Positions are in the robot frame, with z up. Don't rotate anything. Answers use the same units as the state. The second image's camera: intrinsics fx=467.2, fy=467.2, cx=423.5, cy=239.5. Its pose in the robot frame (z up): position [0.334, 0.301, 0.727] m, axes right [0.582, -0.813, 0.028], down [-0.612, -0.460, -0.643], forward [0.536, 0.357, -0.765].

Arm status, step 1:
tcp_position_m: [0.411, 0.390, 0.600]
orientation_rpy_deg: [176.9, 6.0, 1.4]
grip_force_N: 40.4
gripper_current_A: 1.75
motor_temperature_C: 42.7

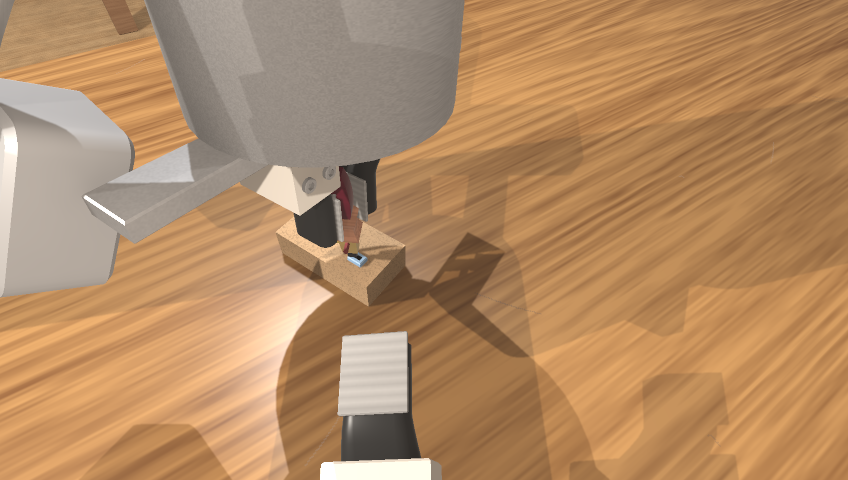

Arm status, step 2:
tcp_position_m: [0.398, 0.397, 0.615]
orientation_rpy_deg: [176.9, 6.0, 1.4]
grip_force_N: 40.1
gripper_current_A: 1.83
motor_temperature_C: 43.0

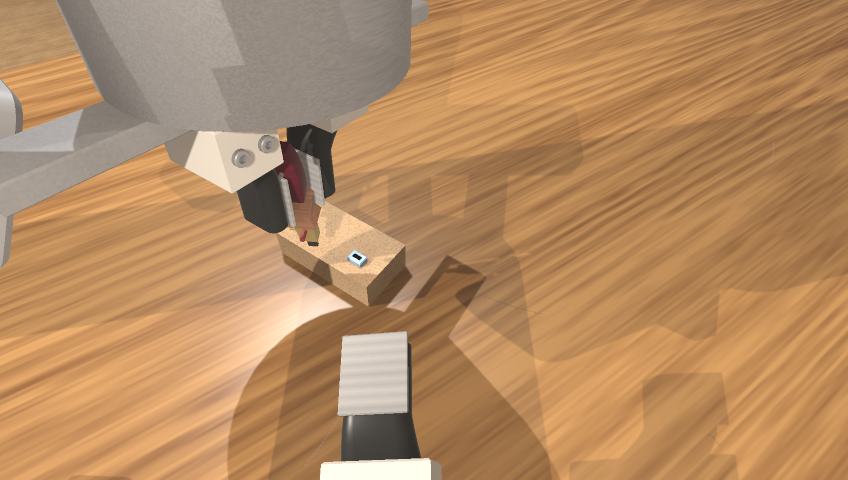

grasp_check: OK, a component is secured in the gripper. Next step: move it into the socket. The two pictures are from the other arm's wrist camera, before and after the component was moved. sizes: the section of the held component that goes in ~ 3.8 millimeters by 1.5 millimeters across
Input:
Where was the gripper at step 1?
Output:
[0.411, 0.390, 0.600]

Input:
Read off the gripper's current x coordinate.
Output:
0.398

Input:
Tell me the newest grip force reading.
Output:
40.1 N
